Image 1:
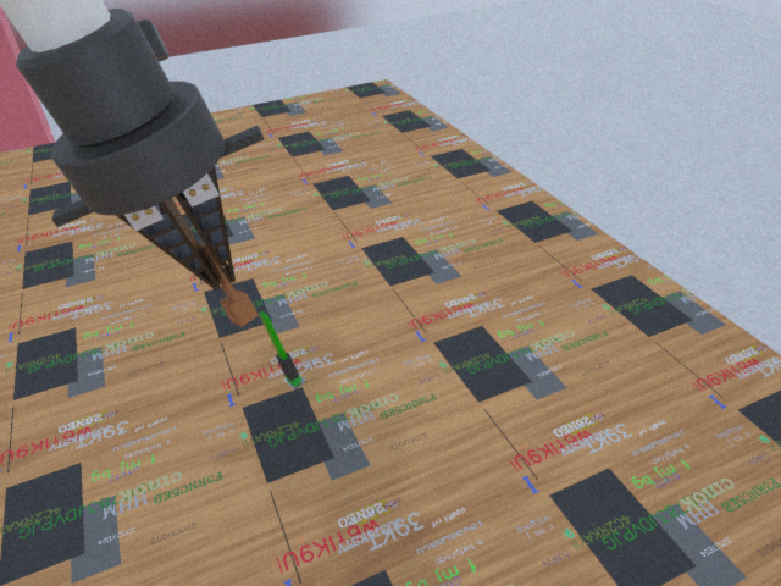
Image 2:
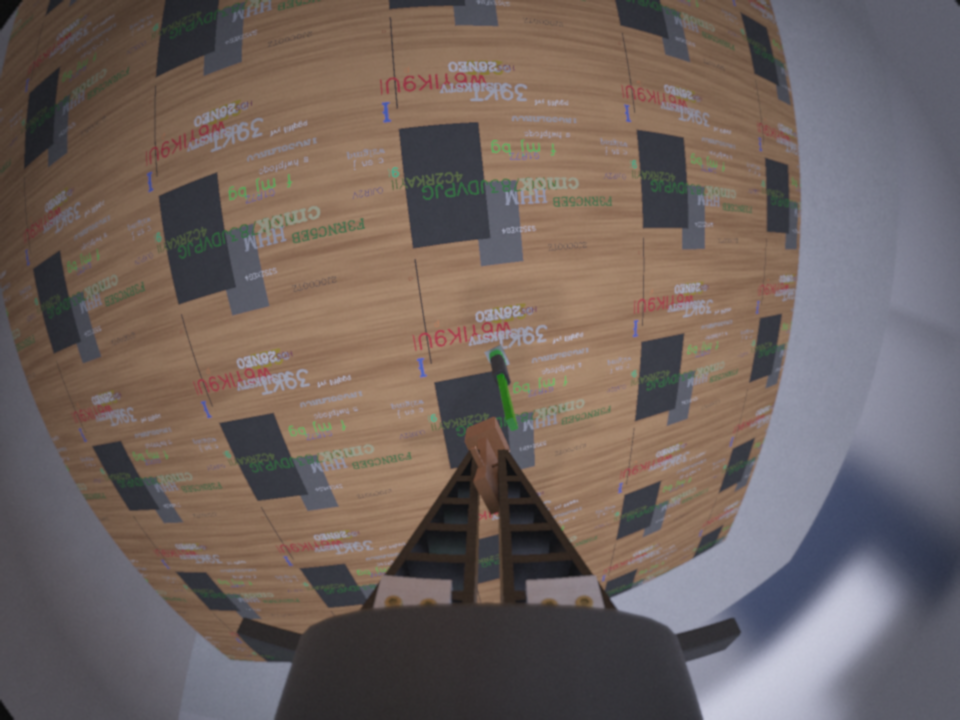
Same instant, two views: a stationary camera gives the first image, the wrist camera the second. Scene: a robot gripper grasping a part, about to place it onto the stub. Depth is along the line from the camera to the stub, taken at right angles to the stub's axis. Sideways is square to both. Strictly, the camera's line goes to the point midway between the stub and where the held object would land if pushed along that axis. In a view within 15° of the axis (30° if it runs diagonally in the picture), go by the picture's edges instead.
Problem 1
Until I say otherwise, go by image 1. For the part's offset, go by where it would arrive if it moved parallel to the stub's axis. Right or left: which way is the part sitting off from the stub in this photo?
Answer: left
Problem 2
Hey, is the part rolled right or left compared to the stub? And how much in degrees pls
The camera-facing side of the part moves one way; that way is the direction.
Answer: 1 deg left
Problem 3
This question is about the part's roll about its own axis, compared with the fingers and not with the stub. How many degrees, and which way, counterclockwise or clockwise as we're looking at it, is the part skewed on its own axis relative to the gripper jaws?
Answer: 24 degrees counterclockwise
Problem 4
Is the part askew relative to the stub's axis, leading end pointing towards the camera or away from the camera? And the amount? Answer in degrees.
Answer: 20 deg towards
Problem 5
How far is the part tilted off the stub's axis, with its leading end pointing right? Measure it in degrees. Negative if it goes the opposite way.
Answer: +2
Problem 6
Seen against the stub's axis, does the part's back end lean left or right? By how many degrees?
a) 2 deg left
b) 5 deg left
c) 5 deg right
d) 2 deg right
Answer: a
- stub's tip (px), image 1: (263, 315)
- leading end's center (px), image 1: (244, 318)
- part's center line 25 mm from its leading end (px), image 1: (228, 287)
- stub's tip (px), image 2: (512, 424)
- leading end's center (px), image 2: (488, 439)
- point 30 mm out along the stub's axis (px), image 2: (521, 466)
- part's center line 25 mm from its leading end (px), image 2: (488, 458)
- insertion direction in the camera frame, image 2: [-0.08, -0.44, 0.89]
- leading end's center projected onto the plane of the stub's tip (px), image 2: (487, 431)
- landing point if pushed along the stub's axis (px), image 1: (247, 324)
